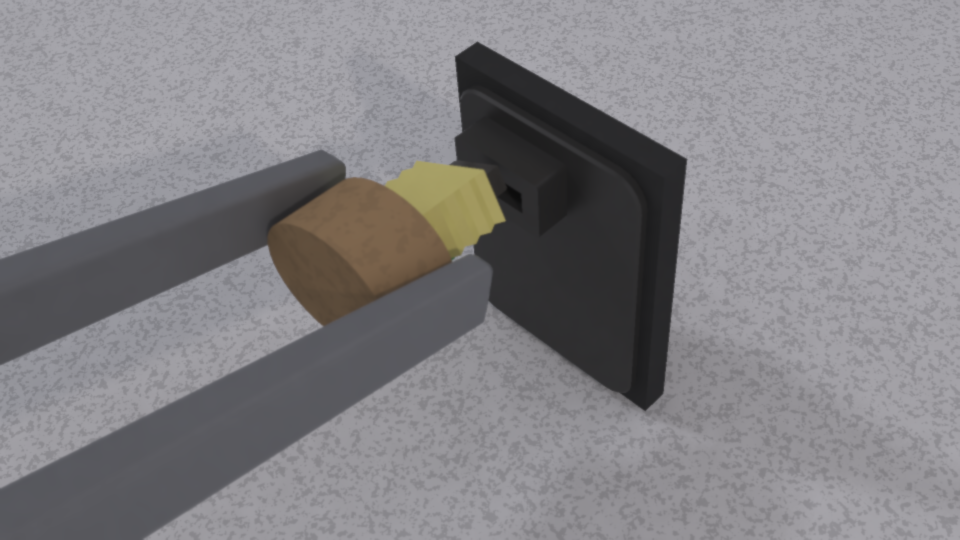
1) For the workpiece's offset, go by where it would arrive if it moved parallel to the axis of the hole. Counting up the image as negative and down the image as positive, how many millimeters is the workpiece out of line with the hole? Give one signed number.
-4 mm
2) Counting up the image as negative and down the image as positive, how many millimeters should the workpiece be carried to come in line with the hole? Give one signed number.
+4 mm
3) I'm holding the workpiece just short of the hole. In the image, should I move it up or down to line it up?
down
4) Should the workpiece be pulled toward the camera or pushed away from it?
pushed
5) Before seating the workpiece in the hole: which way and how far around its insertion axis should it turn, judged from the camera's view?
clockwise 26.1°
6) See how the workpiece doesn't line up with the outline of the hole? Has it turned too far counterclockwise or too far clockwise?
counterclockwise
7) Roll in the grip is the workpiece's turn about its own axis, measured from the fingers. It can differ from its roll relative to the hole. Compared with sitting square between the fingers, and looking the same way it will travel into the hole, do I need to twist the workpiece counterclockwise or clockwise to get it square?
clockwise
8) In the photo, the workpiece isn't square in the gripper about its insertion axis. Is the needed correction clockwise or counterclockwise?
Clockwise
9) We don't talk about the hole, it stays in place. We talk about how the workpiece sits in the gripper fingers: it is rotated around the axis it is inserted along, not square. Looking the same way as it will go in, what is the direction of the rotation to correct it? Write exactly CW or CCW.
CW
